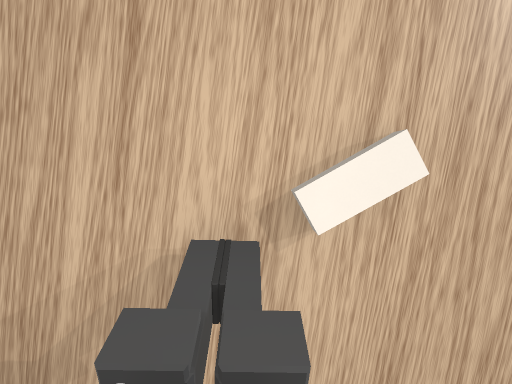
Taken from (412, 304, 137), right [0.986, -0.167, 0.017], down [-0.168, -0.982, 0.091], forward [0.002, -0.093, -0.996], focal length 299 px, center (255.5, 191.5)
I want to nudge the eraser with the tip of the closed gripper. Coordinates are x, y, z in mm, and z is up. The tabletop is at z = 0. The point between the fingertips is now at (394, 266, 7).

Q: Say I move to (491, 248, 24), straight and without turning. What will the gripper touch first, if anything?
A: Nothing

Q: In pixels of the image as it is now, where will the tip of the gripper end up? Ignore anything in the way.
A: (472, 272)

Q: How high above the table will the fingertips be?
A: 24 mm
